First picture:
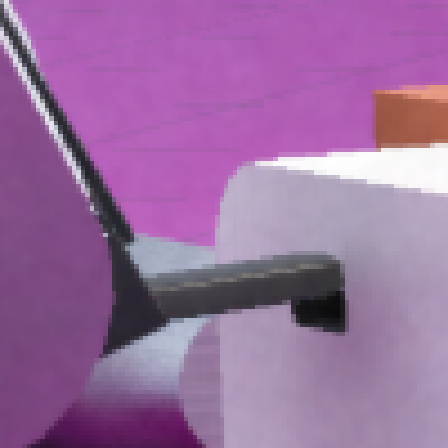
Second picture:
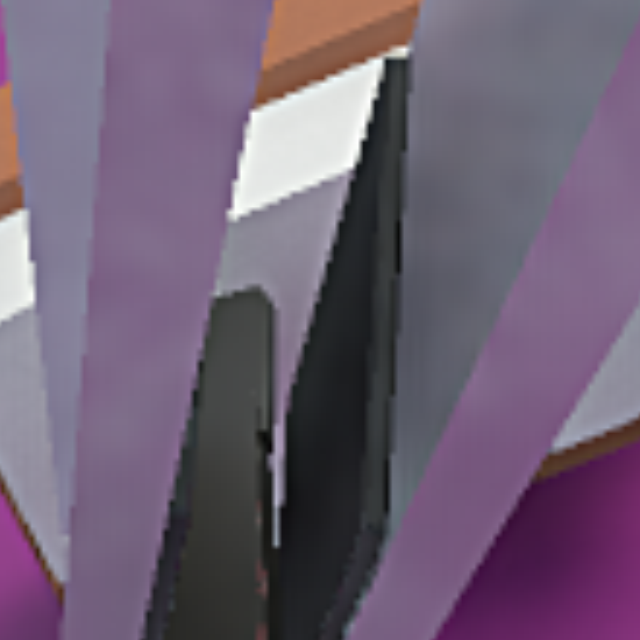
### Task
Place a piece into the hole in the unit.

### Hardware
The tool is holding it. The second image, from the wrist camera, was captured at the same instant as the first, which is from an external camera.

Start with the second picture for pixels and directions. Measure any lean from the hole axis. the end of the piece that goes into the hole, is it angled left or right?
right
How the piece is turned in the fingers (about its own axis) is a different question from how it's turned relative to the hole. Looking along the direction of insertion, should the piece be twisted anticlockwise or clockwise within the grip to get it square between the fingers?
clockwise
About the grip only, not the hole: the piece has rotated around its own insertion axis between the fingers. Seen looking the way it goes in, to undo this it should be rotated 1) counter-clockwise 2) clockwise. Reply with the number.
2
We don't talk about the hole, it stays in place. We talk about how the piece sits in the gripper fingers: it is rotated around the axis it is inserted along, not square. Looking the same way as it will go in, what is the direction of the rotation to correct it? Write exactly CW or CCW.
CW
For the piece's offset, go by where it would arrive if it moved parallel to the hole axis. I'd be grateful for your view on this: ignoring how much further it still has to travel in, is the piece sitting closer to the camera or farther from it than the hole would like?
closer
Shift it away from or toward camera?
Away
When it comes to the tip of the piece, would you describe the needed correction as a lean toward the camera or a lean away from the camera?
Away
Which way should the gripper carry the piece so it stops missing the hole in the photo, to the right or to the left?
It should carry it to the left.
